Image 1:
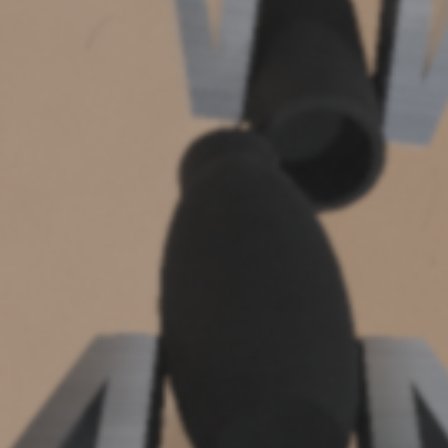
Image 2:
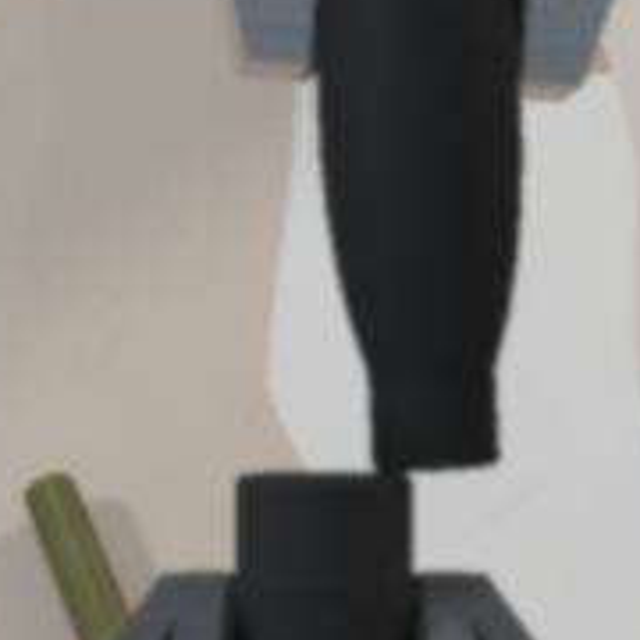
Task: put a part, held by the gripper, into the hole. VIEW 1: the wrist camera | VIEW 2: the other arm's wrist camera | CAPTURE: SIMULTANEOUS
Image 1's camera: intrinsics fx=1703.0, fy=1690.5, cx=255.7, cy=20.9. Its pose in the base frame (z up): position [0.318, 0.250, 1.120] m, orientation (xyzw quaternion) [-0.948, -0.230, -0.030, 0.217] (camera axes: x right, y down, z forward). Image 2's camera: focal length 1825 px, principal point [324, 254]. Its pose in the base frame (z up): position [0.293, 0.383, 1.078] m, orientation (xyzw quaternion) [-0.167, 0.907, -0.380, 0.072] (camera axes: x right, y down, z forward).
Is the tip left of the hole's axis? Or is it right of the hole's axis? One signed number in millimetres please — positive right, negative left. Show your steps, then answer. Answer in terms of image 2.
Tip at [436, 466], hole at [324, 474]
Gap along the axis ≈ 0.5 mm
Pushed straight in, it lands at [436, 472]
Its miss has a component of 111.9 px right
Scale that way ≈ 14.24 px/mm
Offset = 111.9 / 14.24 = 7.9 mm
So: 7.9

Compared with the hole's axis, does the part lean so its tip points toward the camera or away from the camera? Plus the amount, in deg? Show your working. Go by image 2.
If it were straight, the part would be seen about 88° from end-on
It's seen about 85° from end-on
Its tail end leans 88 - 85 = 3° toward the camera, so its tip points away from the camera
So: 3° away

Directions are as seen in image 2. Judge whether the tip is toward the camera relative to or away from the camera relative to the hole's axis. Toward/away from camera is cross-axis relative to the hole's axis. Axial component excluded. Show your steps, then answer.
Image 2: tip at [436, 466], hole at [324, 474]
Image 1: tip at [228, 170], hole at [318, 157]
Let g be the gap along the axis, d the offset away from image 2's camera, and s the offset to the right in image 2
s ≈ 7.9 mm
In image 2 it looks 0.6 mm out along the axis: 1.0 g + 0.04 d = 0.6
In image 1 it looks -0.1 mm out along the axis: 0.5 g + 0.81 d - 0.29 s = -0.1
Solving: g = 0.5 mm, d = 2.4 mm
So: away

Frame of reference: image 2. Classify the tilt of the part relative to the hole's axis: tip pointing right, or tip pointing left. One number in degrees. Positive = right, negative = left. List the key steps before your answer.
Tip at [436, 466]
30 mm back along its center line: [415, 44]
If it were straight, that would be at [434, 48]
The difference has a component of 18.8 px left
At about 13.96 px/mm, that's 18.8 / 13.96 = 1.3 mm
Its tail end leans asin(1.3 / 30) = 2° that way, so its tip points right
So: 2

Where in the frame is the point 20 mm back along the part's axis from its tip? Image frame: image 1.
[249, 285]

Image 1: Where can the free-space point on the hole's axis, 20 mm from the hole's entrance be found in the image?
[337, 281]

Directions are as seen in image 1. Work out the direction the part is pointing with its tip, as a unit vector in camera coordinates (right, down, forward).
[-0.10, -0.38, 0.92]

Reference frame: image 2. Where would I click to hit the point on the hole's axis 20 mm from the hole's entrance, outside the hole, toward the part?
[324, 188]

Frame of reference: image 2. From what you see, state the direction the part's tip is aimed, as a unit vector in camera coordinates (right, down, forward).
[0.05, 1.00, -0.02]

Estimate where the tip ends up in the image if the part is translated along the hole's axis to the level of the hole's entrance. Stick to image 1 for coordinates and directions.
[228, 167]

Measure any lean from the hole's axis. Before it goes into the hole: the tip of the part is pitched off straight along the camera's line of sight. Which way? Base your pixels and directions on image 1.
Away from the lens

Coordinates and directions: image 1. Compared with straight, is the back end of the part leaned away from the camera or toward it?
Toward the camera
